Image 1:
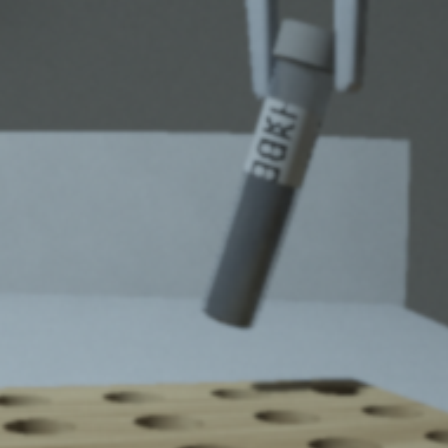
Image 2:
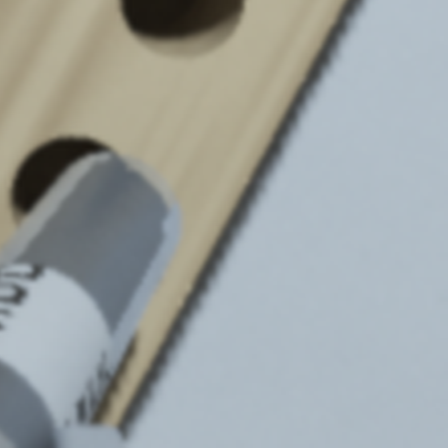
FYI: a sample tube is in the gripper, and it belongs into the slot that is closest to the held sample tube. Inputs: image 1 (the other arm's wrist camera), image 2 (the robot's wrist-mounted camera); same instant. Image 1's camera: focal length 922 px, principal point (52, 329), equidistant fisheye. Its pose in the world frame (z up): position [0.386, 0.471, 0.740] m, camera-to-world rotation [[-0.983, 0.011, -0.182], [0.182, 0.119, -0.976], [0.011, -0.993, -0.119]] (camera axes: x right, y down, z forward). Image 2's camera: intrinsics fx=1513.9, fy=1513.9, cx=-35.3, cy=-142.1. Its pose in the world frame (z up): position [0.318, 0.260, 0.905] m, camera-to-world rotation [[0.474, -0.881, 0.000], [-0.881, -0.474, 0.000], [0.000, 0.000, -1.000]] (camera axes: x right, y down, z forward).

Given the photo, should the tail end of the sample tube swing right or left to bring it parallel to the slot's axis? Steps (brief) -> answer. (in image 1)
Leading end at (227, 318)
50 mm back along its center line: (280, 154)
If it were straight, that would be at (230, 146)
The difference has a component of 49.4 px right
At about 3.49 px/mm, that's 49.4 / 3.49 = 14.2 mm
Its tail end leans asin(14.2 / 50) = 16° that way, so its leading end points left
Answer: Left

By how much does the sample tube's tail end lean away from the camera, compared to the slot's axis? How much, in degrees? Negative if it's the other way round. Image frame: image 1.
-8
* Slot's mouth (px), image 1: (240, 394)
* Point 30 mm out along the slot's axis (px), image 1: (244, 292)
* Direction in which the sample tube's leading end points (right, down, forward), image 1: [-0.26, 0.92, 0.29]
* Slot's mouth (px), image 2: (73, 198)
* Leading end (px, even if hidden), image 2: (116, 216)
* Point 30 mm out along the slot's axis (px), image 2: (90, 253)
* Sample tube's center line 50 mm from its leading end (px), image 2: (9, 376)
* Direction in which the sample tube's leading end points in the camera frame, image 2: [0.30, -0.08, 0.95]
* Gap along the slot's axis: 22.0 mm
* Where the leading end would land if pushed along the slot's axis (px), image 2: (100, 179)
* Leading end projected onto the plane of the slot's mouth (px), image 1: (224, 393)

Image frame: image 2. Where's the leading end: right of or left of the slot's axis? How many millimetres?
Right, 3.9 mm

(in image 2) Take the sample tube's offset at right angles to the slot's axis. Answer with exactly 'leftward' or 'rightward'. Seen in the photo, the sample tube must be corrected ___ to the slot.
leftward

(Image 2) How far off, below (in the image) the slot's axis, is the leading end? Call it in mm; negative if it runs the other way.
-2.7
